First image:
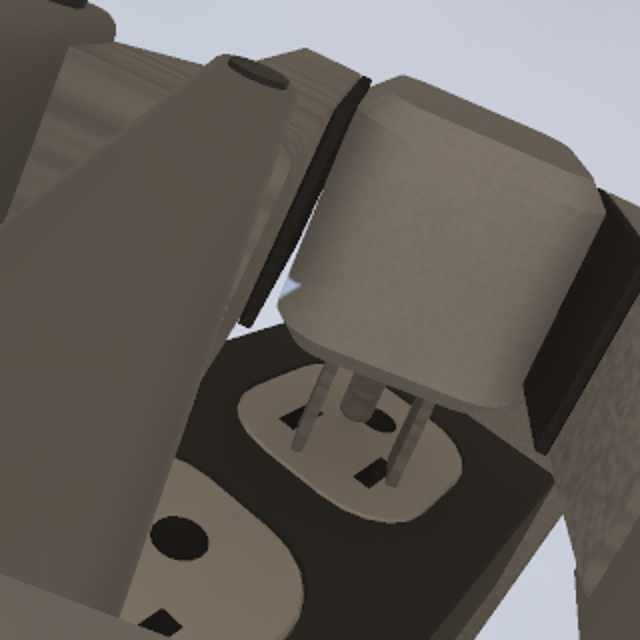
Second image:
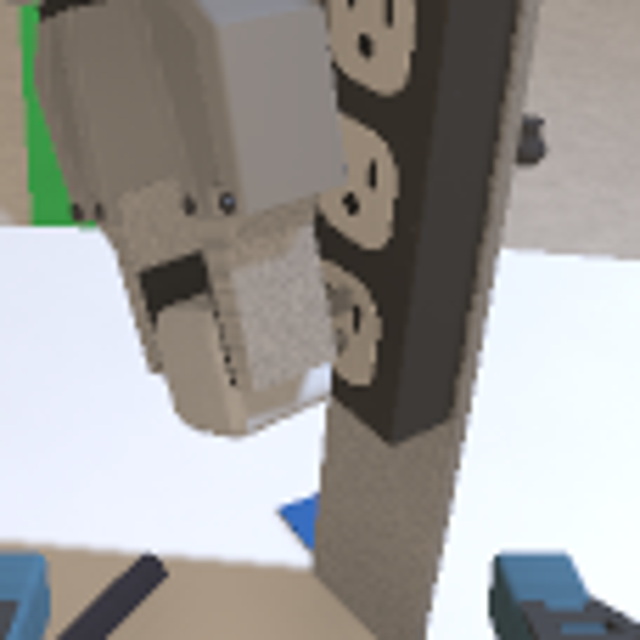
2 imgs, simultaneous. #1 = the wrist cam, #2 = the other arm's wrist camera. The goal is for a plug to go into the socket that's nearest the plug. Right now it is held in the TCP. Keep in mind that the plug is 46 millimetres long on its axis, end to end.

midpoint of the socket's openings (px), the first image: (357, 432)
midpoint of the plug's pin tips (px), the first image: (349, 435)
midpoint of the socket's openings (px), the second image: (339, 323)
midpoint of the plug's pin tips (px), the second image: (338, 315)
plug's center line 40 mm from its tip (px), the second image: (212, 368)
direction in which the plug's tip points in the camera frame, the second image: [0.78, -0.40, 0.48]
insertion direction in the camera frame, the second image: [0.81, -0.37, 0.46]
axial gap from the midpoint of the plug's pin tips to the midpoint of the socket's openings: 0.4 mm
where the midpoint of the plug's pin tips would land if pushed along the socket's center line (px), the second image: (340, 315)
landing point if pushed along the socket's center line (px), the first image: (348, 438)

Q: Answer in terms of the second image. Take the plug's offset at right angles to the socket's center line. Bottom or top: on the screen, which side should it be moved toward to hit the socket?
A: bottom

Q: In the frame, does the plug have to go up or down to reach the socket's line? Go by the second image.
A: It has to go down in the frame.

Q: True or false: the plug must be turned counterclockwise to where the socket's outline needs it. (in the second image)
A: False

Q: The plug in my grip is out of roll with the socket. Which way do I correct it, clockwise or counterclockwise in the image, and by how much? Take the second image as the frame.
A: Clockwise, by 27°.

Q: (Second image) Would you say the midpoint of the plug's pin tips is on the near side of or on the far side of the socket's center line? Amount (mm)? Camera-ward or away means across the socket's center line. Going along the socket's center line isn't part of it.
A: near side, 1.6 mm

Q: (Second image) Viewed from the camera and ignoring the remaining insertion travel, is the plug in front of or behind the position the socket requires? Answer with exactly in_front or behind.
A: in_front

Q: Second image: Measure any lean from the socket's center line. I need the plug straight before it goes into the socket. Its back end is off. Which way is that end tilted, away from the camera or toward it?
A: Toward the camera.

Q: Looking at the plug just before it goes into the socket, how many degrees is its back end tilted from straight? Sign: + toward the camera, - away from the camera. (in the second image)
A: +2°

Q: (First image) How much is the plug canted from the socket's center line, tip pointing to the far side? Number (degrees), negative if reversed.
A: 0

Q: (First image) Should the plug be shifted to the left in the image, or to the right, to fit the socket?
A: It should be shifted to the right.

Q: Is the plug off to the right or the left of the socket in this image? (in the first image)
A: The left
